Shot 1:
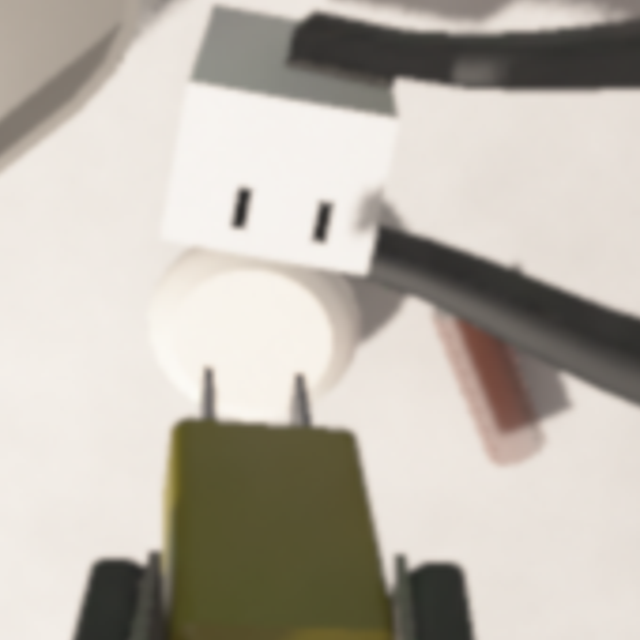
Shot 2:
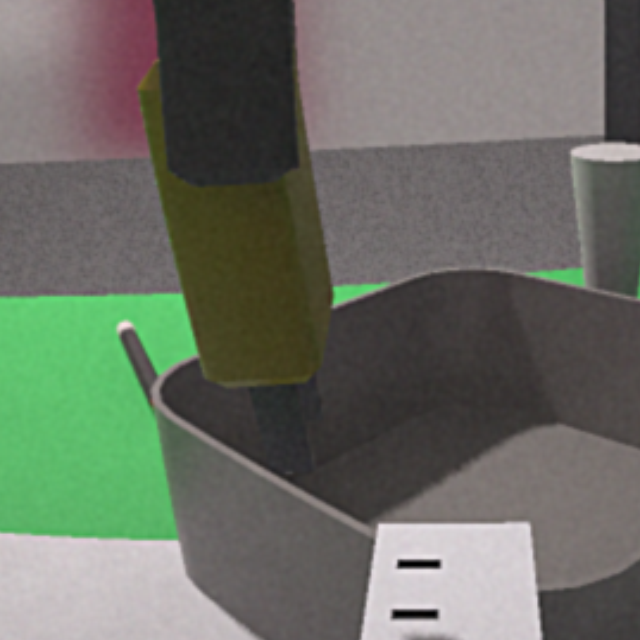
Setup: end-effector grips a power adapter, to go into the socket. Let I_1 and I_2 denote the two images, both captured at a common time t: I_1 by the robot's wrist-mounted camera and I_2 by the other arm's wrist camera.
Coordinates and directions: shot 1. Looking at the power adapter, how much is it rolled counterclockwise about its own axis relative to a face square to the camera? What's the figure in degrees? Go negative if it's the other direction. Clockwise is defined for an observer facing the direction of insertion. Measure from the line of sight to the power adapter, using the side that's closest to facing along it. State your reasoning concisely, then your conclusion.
Across its tip, its midline runs from (201, 382) to (301, 390)
Square to the camera, that would run from (201, 390) to (302, 382)
So it's rolled about 11° clockwise
So: -11
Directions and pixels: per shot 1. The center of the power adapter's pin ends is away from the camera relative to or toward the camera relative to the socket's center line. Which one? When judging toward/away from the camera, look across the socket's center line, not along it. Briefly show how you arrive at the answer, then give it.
Shot 1: tip at (251, 386), socket at (282, 215)
Shot 2: tip at (299, 445), socket at (417, 588)
Let g be the gap along the axis, d the offset away from shot 1's camera, and s the offset to the right in shot 1
s ≈ -2.4 mm
In shot 1 it looks 25.0 mm out along the axis: 0.37 g + 0.93 d + 0.01 s = 25.0
In shot 2 it looks 22.1 mm out along the axis: 0.76 g - 0.01 d - 0.66 s = 22.1
Solving: g = 27.2 mm, d = 16.1 mm
So: away
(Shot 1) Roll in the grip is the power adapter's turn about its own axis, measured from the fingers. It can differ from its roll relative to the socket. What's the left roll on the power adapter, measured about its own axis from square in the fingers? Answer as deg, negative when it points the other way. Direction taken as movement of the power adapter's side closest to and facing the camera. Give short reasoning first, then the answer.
Across its tip, its midline runs from (201, 382) to (301, 390)
Square in the fingers, that would run from (200, 388) to (302, 384)
So it's rolled about 8° right
So: -8
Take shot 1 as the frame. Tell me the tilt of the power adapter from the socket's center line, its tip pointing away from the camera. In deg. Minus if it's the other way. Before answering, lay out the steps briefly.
Tip at (251, 386)
50 mm back along its center line: (275, 627)
If it were straight, that would be at (231, 596)
The difference has a component of 30.5 px away from the camera
At about 6.78 px/mm, that's 30.5 / 6.78 = 4.5 mm
Its tail end leans asin(4.5 / 50) = 5° that way, so its tip points toward the camera
So: -5
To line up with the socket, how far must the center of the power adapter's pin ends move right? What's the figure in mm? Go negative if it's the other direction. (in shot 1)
2.4
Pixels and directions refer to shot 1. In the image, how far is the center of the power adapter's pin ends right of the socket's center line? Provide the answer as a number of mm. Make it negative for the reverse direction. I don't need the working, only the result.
-2.4
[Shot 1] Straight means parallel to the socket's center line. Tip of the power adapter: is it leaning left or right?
Left.
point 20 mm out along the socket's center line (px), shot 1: (278, 266)
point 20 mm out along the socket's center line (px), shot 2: (410, 489)
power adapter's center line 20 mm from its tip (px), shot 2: (272, 330)
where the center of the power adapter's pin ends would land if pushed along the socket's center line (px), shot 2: (316, 583)
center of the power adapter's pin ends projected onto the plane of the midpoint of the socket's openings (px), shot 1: (259, 305)
